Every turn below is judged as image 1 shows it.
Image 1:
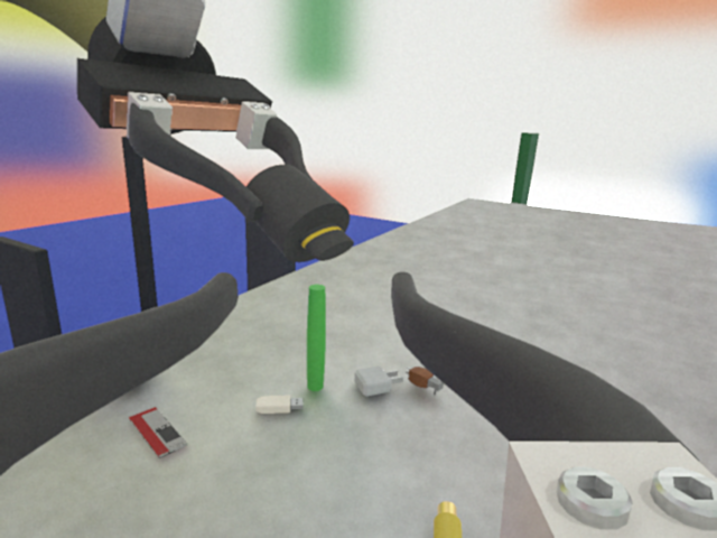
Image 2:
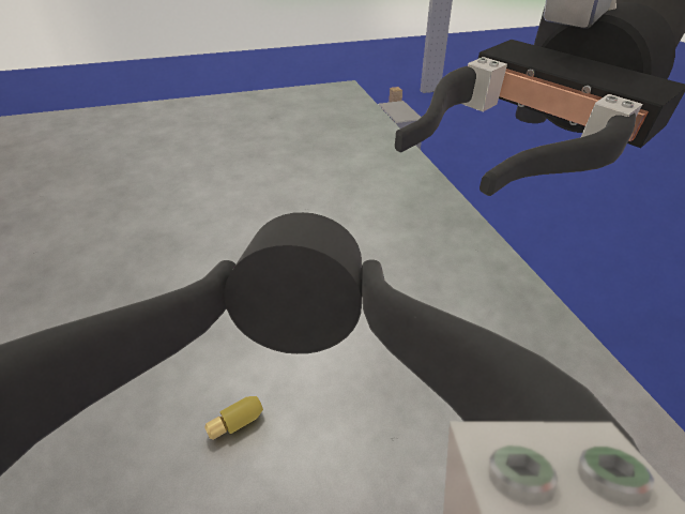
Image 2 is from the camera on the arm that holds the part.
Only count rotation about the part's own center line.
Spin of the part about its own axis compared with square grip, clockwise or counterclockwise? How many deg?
11 degrees counterclockwise

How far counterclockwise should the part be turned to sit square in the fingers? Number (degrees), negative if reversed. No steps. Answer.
-11
